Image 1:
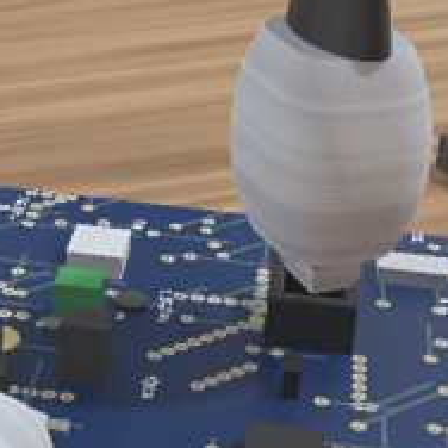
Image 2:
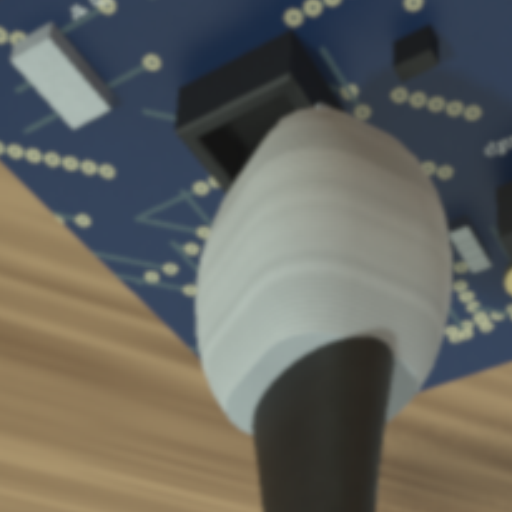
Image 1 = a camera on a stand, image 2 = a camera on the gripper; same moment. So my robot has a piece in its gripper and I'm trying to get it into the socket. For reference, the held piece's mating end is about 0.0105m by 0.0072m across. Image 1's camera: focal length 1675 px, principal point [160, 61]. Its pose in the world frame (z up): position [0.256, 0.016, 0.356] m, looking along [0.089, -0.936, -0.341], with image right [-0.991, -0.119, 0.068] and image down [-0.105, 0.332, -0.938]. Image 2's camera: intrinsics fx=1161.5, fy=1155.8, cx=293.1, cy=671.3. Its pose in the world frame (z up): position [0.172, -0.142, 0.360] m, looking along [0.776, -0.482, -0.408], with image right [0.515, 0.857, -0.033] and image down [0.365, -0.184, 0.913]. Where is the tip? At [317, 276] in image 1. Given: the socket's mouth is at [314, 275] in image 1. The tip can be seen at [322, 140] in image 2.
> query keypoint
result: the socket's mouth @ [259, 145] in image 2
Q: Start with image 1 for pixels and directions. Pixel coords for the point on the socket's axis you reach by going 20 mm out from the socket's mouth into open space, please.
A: [329, 146]

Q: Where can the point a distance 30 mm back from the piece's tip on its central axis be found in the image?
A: [334, 70]

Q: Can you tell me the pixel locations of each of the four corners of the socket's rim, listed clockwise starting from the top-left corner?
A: [286, 254], [345, 260], [344, 298], [282, 291]

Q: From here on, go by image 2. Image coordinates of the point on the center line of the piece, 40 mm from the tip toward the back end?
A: [319, 440]

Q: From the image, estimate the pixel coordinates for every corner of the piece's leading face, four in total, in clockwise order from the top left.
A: [319, 102], [364, 124], [325, 175], [281, 155]

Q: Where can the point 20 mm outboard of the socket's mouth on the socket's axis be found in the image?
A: [251, 276]

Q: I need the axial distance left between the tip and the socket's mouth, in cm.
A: 0.43 cm

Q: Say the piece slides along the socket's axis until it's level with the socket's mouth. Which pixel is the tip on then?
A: [323, 113]

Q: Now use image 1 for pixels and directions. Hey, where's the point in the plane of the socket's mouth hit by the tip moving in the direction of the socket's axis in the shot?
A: [313, 304]

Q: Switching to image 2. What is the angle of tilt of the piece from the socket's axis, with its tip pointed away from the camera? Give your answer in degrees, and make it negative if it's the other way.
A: -1

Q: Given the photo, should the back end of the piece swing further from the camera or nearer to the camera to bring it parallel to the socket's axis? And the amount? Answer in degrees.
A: Nearer, 1 deg

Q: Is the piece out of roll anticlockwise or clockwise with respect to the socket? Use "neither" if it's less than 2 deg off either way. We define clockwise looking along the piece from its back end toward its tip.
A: Anticlockwise

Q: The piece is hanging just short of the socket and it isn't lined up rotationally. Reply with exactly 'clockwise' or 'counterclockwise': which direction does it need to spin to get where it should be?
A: clockwise

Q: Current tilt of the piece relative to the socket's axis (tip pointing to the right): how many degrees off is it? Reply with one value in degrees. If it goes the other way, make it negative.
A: -1

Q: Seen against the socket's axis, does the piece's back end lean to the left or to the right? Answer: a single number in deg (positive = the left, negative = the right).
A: -1

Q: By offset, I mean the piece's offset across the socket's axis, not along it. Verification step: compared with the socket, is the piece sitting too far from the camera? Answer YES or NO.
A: NO

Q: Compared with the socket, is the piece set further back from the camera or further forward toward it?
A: Further forward

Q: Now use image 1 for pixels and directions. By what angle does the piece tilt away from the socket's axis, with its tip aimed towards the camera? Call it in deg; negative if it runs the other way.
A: 0

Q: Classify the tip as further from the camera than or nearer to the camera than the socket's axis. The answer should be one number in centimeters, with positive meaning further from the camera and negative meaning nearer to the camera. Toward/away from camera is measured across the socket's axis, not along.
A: -0.86

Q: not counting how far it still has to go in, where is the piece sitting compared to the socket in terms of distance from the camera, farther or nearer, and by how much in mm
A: nearer, 8.6 mm
